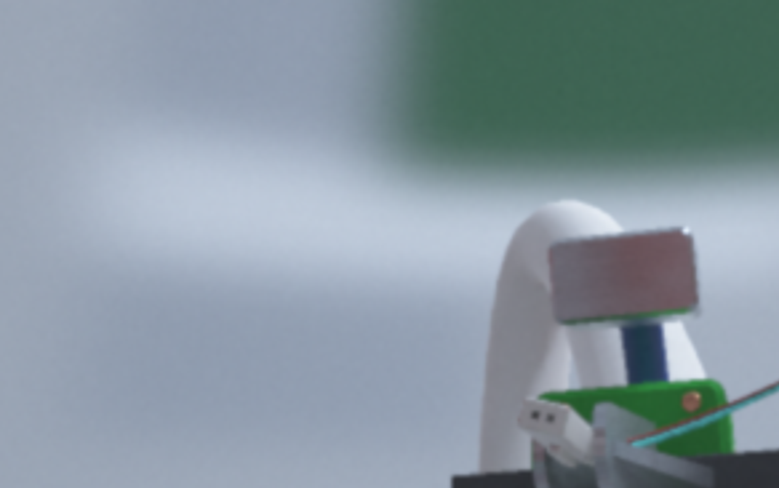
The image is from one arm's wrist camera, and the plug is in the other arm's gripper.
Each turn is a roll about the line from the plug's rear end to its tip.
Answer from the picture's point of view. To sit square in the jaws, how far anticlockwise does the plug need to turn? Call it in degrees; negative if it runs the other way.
18
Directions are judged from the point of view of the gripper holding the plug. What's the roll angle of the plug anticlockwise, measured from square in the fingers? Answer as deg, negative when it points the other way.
18
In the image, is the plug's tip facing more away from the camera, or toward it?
Toward
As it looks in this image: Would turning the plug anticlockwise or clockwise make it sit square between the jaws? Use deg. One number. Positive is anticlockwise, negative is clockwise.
18
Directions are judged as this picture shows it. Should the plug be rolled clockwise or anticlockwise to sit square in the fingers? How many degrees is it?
Anticlockwise, 18°
